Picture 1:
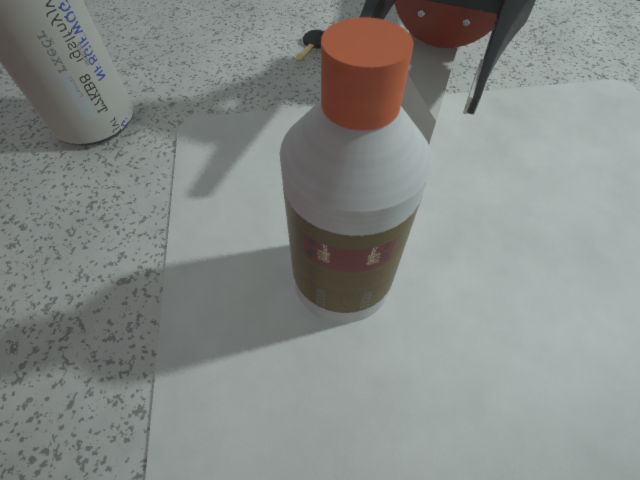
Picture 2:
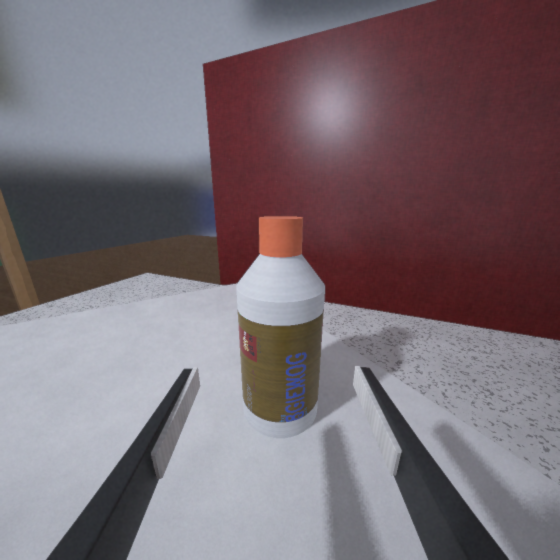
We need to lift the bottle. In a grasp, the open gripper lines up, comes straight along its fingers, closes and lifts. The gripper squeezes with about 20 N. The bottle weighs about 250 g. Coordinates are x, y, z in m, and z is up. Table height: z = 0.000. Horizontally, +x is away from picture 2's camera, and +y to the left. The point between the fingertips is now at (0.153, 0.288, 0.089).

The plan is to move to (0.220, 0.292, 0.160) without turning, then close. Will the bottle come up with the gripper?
No

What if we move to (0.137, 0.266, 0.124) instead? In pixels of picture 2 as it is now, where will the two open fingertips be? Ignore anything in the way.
(242, 323) and (447, 322)

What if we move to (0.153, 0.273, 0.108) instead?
(231, 338) and (394, 337)
